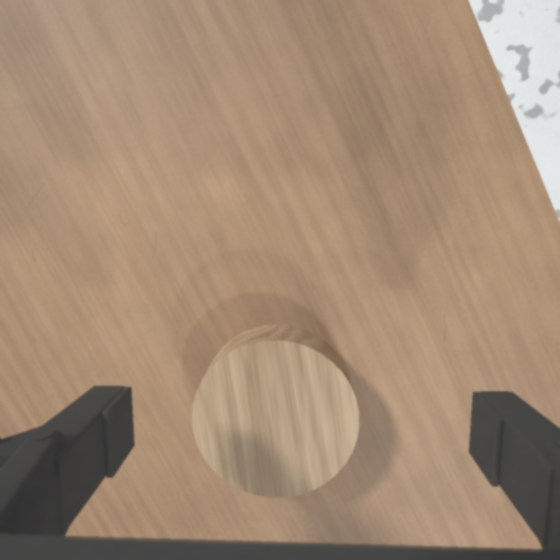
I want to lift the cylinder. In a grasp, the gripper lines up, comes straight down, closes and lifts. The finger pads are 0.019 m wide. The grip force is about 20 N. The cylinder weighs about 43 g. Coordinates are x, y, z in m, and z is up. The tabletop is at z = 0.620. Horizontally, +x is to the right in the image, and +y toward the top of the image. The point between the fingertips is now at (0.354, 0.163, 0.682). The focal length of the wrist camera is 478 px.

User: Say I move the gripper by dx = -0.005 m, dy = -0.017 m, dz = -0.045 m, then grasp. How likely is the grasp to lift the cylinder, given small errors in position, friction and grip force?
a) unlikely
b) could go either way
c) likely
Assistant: c

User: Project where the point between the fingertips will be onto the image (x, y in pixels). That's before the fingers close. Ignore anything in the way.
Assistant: (287, 408)

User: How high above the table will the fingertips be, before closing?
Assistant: 0.017 m

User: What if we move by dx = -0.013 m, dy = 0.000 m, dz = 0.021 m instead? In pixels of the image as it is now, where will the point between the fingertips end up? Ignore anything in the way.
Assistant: (246, 457)
